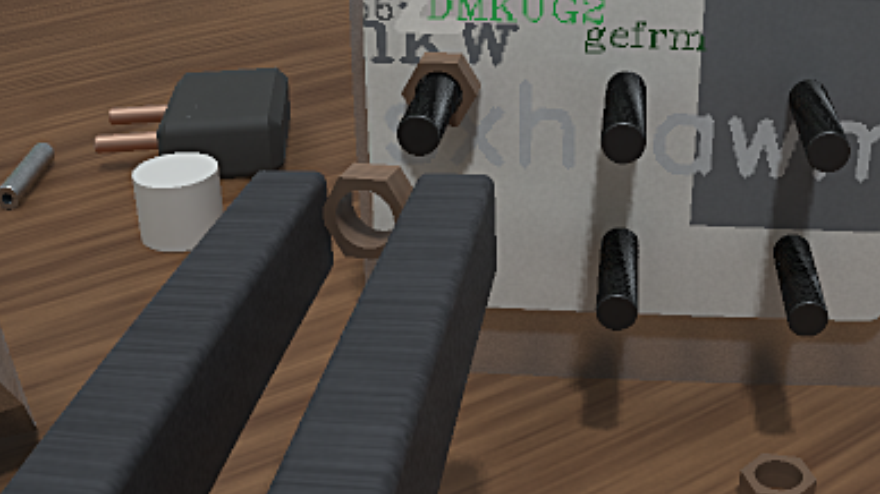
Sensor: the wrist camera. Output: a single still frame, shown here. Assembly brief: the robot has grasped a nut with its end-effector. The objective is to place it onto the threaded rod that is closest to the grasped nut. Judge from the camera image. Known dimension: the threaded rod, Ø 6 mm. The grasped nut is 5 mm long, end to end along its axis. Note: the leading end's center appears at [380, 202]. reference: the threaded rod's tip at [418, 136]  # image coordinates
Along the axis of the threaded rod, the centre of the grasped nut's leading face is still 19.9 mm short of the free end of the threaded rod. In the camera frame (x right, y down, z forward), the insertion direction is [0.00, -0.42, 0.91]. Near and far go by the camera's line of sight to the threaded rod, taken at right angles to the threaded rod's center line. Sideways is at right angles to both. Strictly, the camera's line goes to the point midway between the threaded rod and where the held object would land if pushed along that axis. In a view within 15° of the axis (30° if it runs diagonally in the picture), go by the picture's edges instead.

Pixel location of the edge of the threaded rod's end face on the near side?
[427, 117]
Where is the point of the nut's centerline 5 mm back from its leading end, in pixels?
[364, 219]
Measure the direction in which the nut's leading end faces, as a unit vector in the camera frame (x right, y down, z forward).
[0.14, -0.36, 0.92]
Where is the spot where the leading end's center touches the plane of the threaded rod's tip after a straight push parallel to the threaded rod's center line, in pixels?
[412, 138]
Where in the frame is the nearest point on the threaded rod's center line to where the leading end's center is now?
[386, 200]
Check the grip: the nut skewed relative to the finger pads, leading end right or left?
Right
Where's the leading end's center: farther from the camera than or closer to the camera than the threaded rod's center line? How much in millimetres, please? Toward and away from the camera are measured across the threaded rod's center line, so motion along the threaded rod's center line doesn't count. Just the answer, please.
Farther, 0.7 mm
